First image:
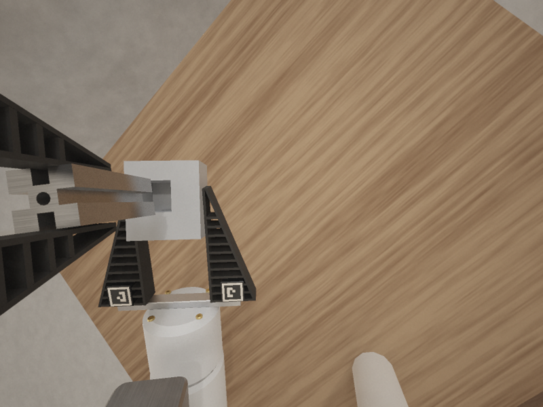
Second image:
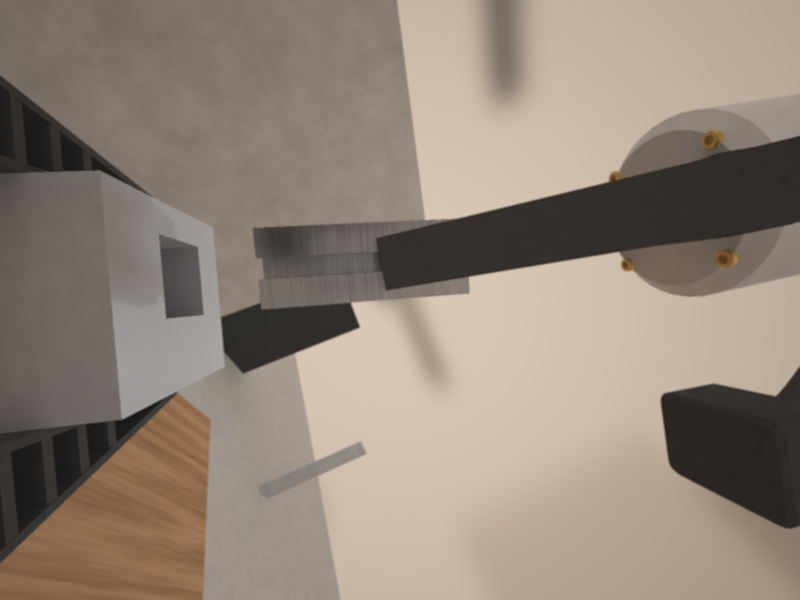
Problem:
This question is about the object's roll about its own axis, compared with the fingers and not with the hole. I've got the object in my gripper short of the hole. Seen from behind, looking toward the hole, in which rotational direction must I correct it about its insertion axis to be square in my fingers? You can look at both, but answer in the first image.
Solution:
Clockwise

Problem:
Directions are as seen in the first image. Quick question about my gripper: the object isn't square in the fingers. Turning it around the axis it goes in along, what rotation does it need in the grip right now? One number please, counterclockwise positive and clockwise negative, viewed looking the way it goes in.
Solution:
-3°

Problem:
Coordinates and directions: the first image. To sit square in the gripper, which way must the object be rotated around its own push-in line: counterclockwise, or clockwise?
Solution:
It must be rotated clockwise, by 3 degrees.

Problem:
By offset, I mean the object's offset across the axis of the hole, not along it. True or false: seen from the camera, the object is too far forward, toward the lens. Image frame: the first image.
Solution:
False

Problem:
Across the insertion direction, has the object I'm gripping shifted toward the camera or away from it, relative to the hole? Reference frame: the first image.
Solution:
It has shifted away from the camera.

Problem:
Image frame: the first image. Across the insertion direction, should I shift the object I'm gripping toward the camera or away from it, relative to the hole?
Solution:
I should shift it toward the camera.

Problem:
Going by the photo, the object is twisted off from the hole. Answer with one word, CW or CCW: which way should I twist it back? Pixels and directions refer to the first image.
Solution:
CW

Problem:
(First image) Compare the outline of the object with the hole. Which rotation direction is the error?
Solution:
Counterclockwise

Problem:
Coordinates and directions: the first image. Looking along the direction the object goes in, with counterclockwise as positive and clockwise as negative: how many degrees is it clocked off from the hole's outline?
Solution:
6°

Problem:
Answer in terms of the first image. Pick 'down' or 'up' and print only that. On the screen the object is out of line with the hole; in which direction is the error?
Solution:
down

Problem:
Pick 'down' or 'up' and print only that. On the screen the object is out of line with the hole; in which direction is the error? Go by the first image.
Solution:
down

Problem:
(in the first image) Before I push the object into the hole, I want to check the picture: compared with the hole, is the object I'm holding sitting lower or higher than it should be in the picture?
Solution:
lower
